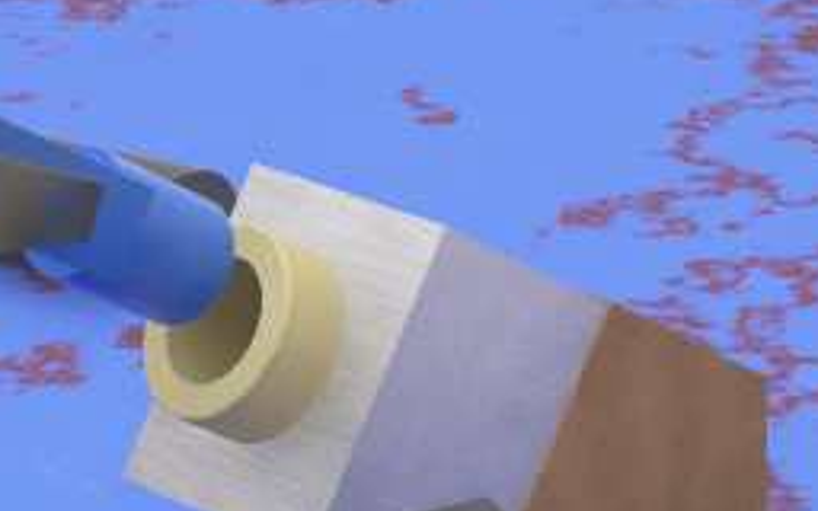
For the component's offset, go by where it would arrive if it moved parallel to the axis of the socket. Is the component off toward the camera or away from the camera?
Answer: away from the camera
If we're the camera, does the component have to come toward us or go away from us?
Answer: toward us
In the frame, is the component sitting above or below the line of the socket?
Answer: Above
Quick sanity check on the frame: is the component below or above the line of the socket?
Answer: Above
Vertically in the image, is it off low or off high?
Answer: High
